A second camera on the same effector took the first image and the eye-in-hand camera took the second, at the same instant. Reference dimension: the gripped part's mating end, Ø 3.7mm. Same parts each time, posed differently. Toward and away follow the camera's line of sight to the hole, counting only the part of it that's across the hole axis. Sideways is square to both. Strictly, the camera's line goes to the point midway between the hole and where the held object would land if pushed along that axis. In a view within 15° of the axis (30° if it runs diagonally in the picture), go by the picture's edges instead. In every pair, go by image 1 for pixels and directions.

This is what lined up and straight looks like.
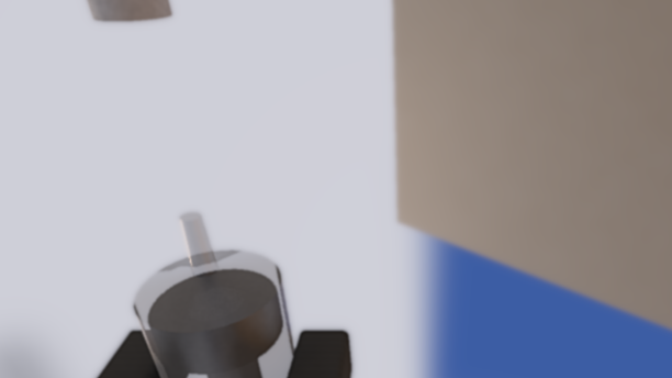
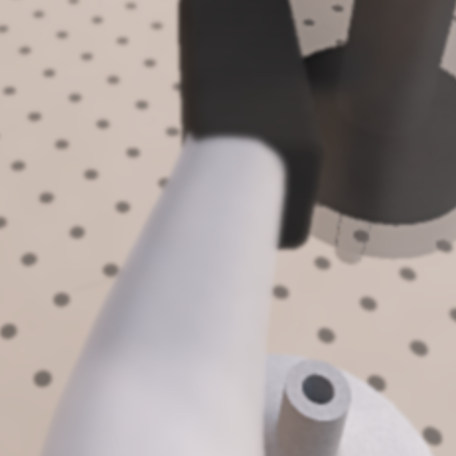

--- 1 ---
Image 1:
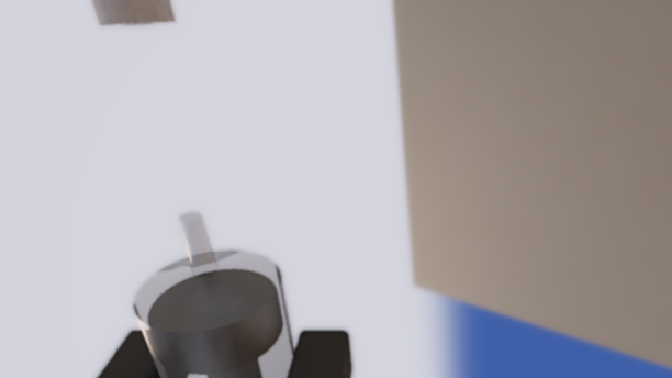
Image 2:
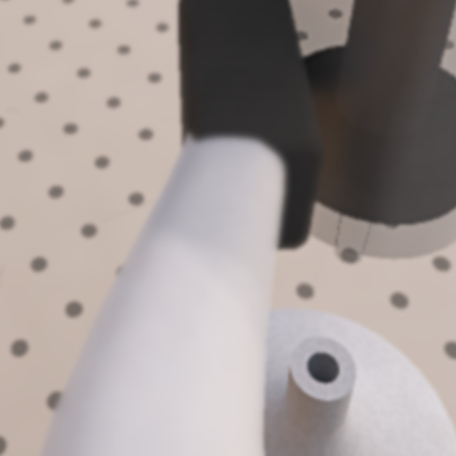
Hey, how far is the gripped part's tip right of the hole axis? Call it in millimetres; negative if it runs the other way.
0
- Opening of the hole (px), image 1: (138, 24)
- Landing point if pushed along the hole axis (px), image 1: (137, 24)
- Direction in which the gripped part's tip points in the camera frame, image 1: [0.00, -0.83, -0.56]

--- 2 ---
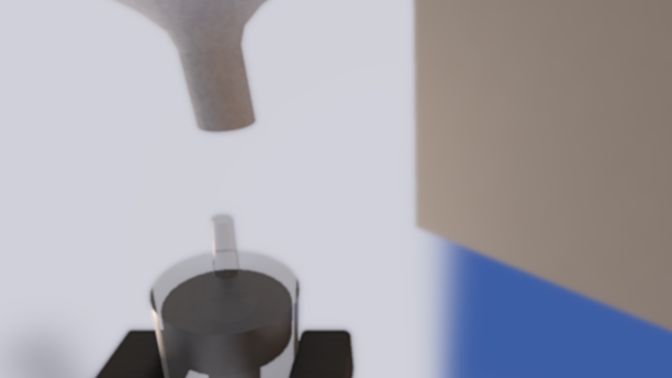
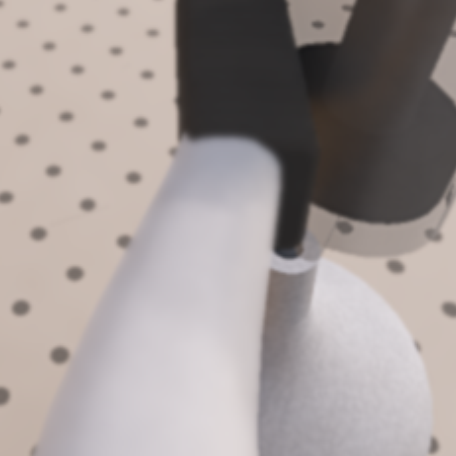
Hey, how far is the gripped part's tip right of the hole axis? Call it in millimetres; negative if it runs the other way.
-4
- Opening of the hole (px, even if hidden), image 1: (226, 123)
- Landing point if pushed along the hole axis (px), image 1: (203, 146)
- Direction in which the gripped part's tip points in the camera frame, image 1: [0.14, -0.82, -0.56]

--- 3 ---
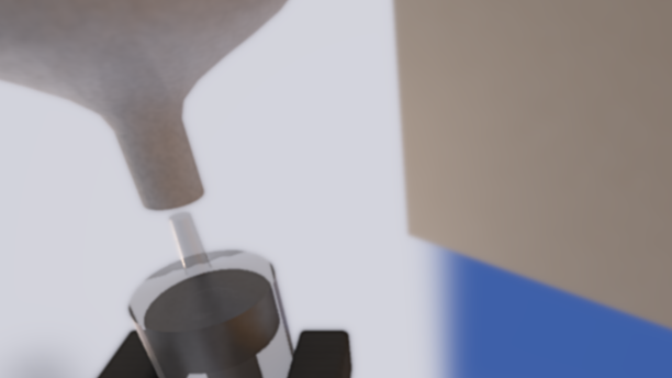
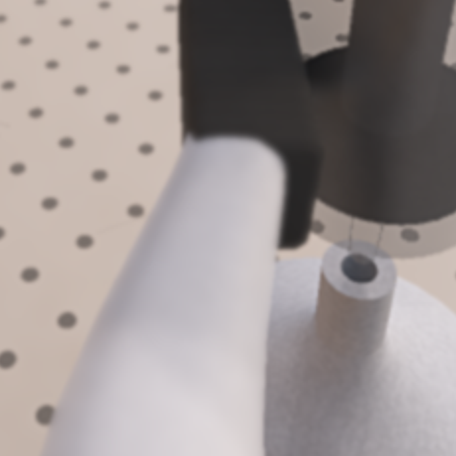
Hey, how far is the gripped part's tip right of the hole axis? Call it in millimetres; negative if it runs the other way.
0
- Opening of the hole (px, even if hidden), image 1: (174, 197)
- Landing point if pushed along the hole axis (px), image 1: (173, 197)
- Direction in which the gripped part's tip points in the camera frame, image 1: [-0.05, -0.83, -0.56]

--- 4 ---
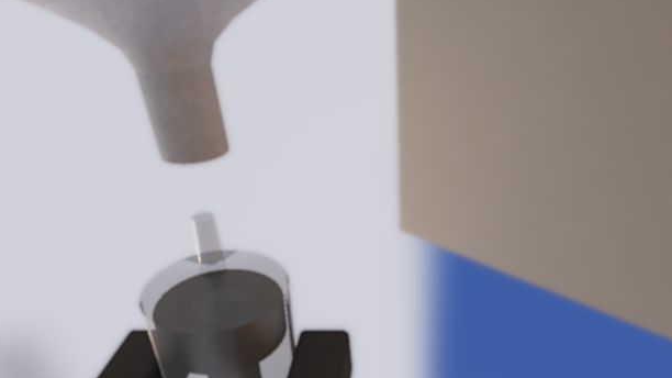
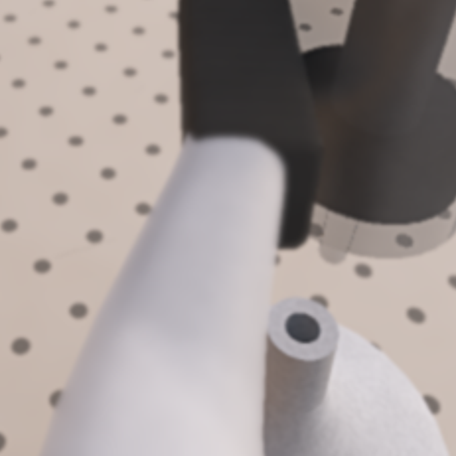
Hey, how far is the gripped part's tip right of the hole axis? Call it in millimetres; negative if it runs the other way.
-1
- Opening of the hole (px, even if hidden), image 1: (195, 152)
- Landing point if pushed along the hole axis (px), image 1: (183, 146)
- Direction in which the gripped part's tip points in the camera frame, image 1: [0.06, -0.82, -0.56]

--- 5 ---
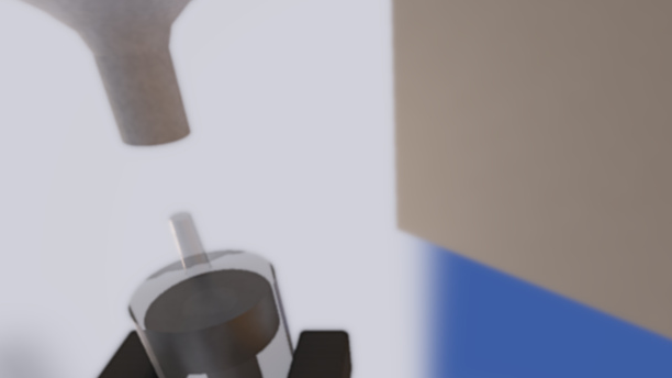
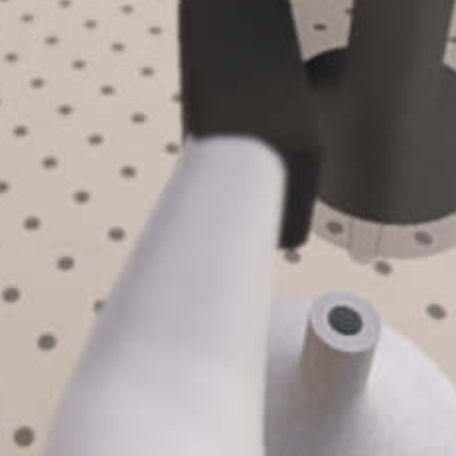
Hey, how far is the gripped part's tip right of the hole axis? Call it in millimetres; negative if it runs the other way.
0
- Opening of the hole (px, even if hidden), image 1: (156, 135)
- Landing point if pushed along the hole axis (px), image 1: (155, 135)
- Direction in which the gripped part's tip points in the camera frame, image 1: [-0.05, -0.83, -0.56]
